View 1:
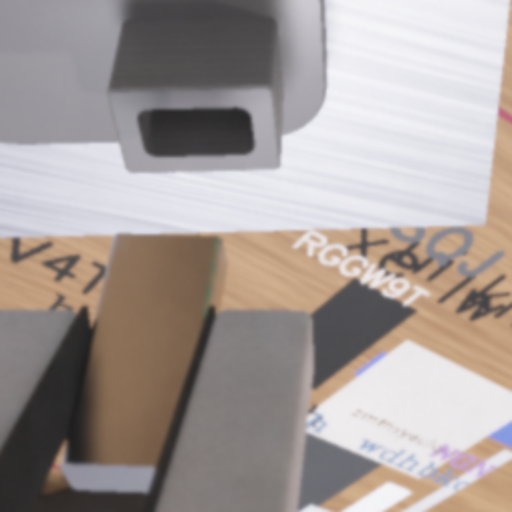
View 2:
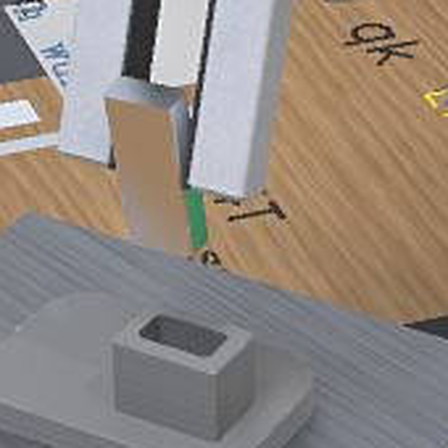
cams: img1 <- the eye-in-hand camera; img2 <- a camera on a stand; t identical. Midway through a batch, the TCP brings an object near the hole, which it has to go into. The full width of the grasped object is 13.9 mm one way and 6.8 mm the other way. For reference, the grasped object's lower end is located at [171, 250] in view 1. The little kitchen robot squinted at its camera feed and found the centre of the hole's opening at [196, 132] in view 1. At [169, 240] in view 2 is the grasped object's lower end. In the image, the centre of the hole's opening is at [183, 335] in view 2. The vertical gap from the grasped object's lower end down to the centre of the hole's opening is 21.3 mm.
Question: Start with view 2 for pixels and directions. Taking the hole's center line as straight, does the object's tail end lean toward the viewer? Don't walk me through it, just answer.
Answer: Yes

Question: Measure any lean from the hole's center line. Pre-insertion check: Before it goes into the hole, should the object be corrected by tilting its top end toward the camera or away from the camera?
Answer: Its top end should be tilted 3° away from the camera.

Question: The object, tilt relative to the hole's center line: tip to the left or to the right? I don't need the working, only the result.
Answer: Right

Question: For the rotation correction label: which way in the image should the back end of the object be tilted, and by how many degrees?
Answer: Right, 7°
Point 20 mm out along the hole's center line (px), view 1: [184, 235]
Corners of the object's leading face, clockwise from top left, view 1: [111, 232], [222, 236], [228, 268], [122, 264]
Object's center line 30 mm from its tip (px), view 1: [130, 465]
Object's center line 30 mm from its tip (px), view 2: [145, 100]
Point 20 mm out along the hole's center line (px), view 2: [181, 244]
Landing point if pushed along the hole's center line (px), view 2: [171, 336]
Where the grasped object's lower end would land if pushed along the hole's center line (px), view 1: [185, 140]

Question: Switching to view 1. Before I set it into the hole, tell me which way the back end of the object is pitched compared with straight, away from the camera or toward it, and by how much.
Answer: Away from the camera by 7°

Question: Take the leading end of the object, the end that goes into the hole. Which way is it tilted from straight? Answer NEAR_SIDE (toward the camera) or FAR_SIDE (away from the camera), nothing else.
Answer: NEAR_SIDE
